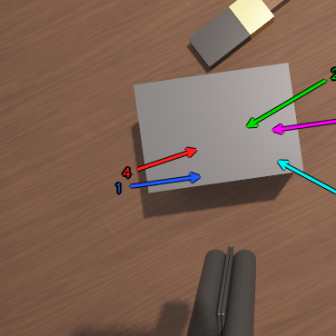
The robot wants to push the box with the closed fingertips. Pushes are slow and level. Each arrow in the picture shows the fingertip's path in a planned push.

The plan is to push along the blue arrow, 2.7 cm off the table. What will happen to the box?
It slides, and turns counterclockwise by about 15° (seen from above).
